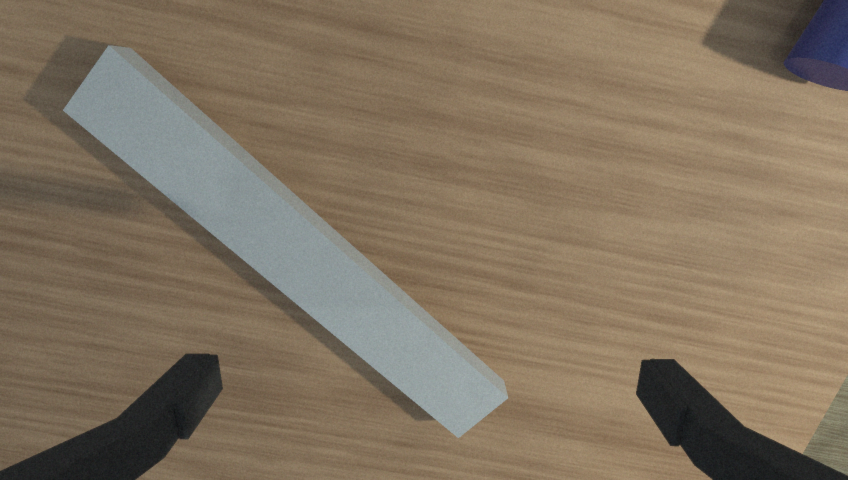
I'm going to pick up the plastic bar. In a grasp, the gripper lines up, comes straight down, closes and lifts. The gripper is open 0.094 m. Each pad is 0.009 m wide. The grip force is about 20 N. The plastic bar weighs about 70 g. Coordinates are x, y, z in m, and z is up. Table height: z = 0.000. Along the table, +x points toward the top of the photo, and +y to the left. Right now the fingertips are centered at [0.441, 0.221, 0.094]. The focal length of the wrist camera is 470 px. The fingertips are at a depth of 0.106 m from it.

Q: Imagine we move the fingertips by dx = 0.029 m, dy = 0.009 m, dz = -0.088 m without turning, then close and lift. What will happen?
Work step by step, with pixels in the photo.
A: Open fingertips: [285, 175] and [529, 177]
Their height above the table: 0.006 m
Way in: a finger hits the plastic bar at [272, 189].
Answer: A finger hits the plastic bar on the way in.

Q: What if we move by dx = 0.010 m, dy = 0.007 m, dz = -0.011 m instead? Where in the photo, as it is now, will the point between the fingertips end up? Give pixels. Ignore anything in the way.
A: [397, 310]

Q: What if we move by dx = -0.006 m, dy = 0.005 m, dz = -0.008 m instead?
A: [408, 375]
